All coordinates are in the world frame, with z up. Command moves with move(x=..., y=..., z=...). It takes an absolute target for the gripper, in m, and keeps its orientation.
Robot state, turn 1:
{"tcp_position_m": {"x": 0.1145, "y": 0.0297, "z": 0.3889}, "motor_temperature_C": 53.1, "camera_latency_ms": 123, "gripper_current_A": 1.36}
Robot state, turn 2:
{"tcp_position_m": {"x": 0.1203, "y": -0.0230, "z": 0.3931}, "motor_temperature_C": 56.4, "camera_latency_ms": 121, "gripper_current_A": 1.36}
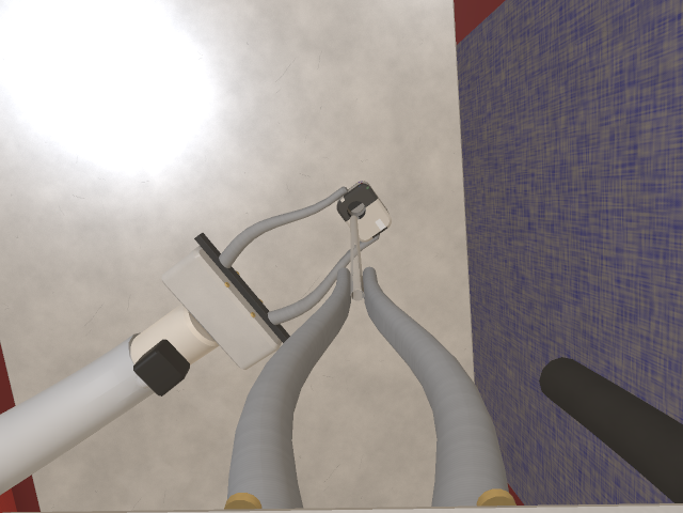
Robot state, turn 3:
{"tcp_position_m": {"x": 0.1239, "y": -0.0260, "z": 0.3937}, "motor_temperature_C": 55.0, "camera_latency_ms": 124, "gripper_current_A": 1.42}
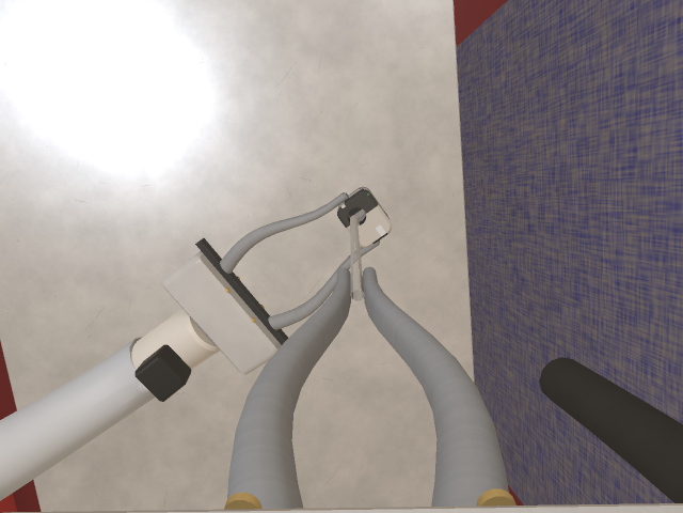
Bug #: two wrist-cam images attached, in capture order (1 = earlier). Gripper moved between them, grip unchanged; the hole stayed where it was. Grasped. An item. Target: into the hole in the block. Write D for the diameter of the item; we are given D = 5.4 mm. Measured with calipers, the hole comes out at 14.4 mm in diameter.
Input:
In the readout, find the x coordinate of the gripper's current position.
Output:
0.1239 m
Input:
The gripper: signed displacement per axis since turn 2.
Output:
{"x": 0.0036, "y": -0.0030, "z": 0.0006}
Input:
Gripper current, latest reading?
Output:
1.42 A
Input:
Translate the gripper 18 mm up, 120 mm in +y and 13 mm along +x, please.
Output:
move(x=0.1369, y=0.0940, z=0.4117)
